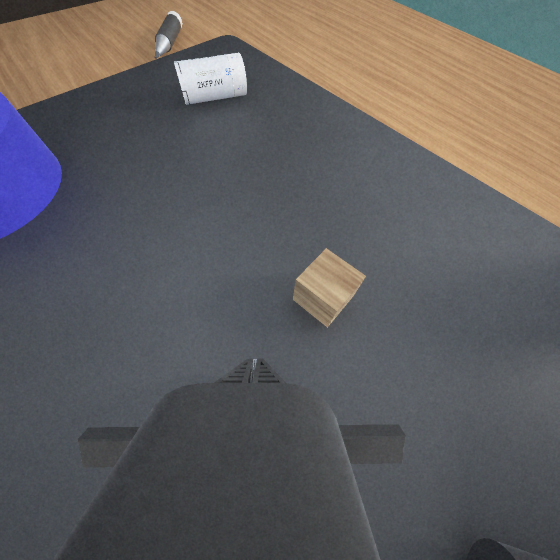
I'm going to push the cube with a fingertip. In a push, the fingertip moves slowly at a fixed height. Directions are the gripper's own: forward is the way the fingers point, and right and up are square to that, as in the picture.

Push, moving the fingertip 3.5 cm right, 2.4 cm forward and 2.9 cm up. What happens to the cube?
It slides along with almost no turn.
